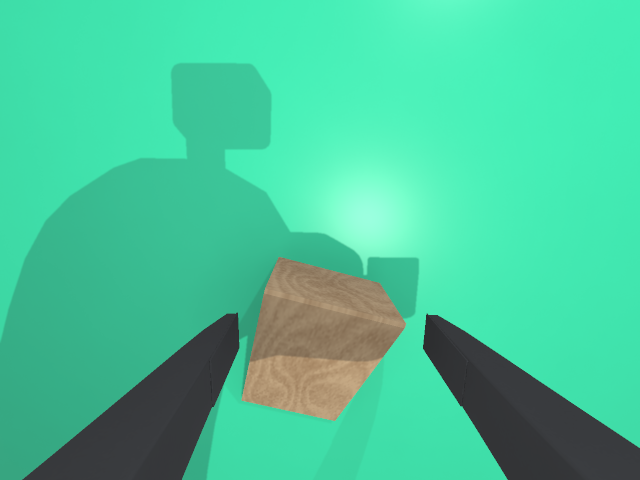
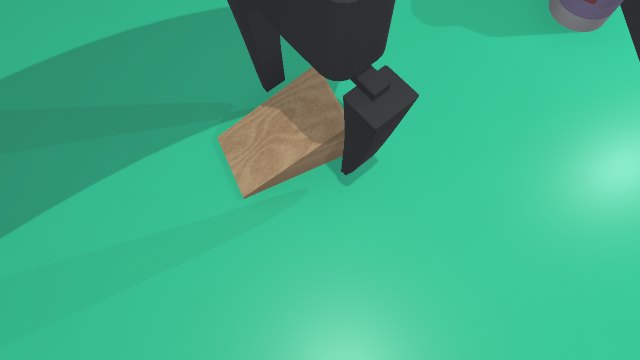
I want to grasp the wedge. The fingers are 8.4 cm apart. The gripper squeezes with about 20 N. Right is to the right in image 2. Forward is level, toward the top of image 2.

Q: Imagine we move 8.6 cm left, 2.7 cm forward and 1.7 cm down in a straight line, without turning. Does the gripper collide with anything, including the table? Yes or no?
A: Yes
